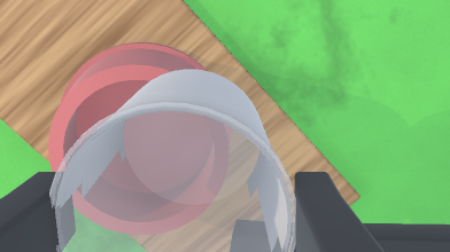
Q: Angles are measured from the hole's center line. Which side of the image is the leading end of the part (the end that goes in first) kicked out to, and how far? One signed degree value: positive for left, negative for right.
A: -3.3°
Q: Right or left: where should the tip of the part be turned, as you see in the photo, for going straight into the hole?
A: left
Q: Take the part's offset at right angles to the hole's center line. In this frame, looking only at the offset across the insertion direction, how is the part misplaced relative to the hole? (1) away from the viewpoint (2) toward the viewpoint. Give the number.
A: 2
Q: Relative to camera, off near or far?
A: Near
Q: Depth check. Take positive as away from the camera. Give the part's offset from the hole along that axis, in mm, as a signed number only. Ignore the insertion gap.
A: -11.3
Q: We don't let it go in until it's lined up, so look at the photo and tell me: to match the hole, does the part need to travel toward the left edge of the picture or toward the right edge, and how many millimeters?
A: Toward the left edge, 17.6 mm
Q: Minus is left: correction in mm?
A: -17.6 mm
